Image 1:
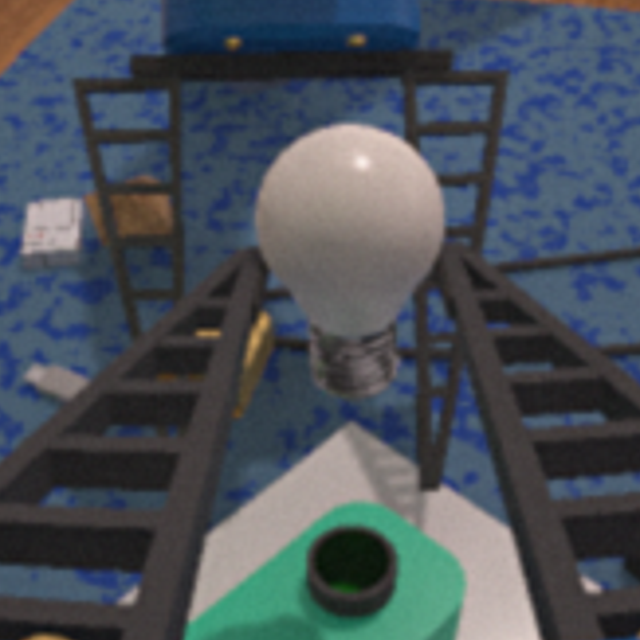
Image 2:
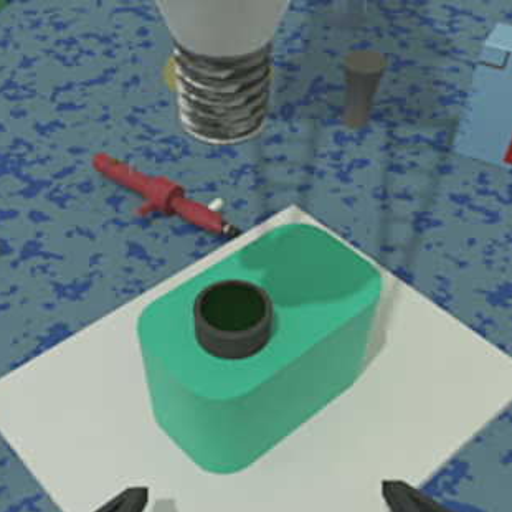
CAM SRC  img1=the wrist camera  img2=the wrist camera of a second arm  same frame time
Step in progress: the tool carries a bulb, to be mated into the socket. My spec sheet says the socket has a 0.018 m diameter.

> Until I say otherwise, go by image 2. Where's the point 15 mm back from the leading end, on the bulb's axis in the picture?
[222, 38]
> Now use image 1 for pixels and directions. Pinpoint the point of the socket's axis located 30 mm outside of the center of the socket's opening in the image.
[351, 488]
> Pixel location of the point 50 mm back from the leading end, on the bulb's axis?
[348, 154]
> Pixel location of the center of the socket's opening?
[351, 560]
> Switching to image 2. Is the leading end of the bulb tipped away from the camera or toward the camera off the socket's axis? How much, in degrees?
Away, 3°
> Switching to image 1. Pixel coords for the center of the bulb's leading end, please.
[354, 371]
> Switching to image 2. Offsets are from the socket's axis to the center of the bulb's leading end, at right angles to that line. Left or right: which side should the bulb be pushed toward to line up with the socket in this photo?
right
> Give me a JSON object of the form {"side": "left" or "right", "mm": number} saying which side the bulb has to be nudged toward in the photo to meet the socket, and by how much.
{"side": "right", "mm": 2}
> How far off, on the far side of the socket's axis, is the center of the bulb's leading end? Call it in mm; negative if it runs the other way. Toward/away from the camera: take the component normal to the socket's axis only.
-7
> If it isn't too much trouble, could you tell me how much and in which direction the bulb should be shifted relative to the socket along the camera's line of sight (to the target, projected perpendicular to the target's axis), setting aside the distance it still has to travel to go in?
7 mm away from the camera
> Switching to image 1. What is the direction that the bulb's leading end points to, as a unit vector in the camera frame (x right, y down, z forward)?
[0.04, 0.87, 0.50]
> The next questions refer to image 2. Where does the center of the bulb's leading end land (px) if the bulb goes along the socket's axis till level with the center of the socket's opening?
[227, 327]
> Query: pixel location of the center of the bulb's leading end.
[223, 119]
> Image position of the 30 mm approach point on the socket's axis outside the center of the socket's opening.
[232, 216]
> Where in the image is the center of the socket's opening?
[232, 306]
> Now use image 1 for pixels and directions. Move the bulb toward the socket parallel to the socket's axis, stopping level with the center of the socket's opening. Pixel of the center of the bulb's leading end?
[354, 534]
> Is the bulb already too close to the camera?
No
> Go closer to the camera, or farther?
Closer.
